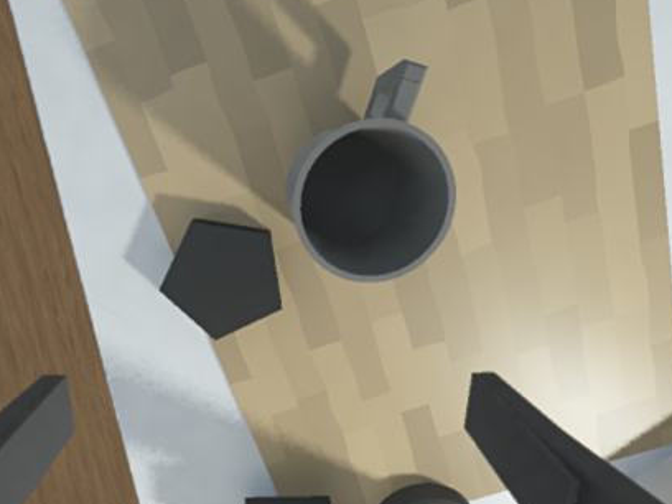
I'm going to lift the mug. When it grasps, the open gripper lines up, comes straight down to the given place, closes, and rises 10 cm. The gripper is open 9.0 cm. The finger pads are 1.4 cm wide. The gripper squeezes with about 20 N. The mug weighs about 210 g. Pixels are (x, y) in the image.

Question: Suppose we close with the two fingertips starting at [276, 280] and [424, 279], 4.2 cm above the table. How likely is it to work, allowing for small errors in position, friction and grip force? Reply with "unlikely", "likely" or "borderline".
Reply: unlikely
